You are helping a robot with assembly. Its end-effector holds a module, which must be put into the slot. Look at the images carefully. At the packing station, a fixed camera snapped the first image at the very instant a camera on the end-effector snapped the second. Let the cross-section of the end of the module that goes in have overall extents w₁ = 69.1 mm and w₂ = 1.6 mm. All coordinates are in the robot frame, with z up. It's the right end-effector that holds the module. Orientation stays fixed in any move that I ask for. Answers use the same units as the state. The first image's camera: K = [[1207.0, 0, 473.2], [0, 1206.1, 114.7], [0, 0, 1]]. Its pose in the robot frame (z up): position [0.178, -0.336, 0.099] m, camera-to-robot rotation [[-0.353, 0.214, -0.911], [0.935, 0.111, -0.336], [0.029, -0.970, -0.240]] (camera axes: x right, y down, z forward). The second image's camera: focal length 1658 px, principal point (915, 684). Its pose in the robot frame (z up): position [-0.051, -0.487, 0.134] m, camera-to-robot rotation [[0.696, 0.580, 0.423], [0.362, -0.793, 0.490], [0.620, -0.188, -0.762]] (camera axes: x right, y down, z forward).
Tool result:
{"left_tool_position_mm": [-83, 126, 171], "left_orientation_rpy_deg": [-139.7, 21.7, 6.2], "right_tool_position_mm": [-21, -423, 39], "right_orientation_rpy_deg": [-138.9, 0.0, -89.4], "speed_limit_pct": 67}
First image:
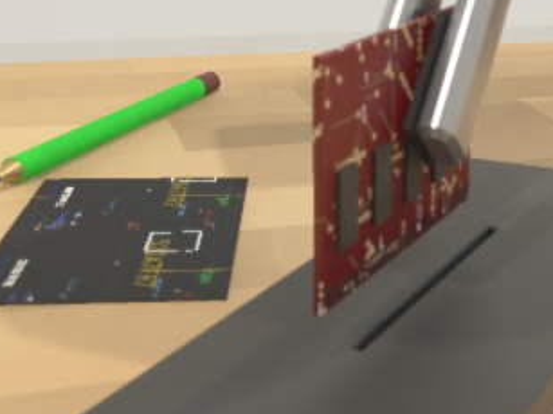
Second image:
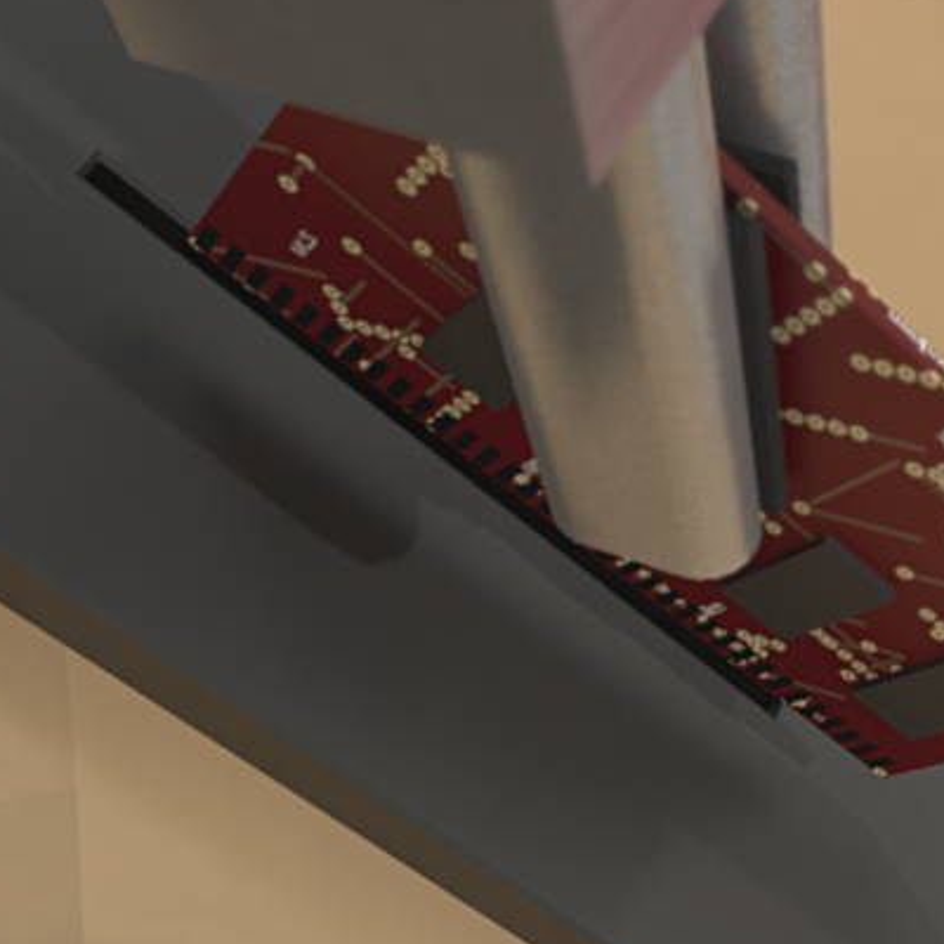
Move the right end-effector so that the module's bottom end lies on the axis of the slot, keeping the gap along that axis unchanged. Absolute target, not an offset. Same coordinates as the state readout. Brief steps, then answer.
Now at [-21, -423, 39]
Move by [-8, 4, 0]
x: -21 - 8 = -29
y: -423 + 4 = -419
z: 39 + 0 = 39
So: [-29, -419, 39]

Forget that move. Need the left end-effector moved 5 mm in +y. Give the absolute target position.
[-83, 131, 171]
